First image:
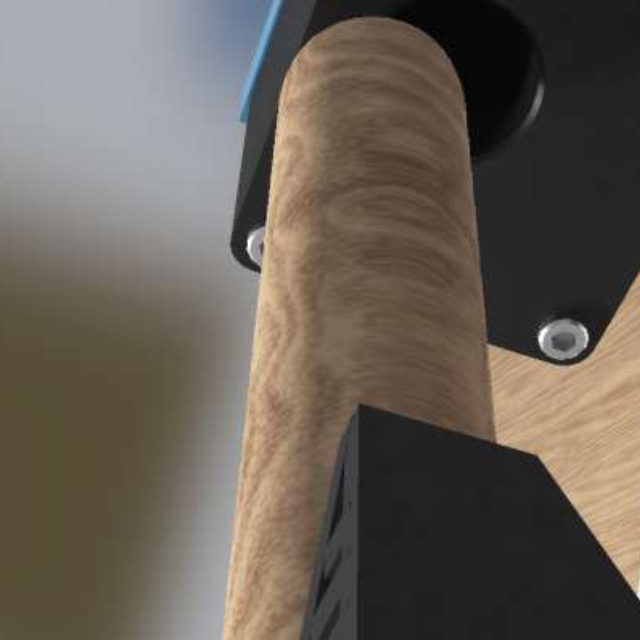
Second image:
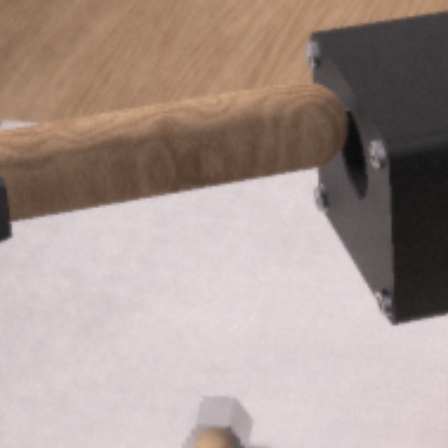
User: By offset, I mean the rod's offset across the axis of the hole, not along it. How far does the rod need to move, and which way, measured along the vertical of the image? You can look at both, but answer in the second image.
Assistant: 9.1 mm toward the bottom
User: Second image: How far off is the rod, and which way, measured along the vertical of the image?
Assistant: 9.1 mm toward the top
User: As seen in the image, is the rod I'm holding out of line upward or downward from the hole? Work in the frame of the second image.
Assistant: upward
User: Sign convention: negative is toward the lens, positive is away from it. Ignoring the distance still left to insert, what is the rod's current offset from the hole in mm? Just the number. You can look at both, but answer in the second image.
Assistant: -3.7
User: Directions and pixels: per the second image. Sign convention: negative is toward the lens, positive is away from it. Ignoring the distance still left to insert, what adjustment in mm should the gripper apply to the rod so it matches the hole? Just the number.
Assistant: 3.7
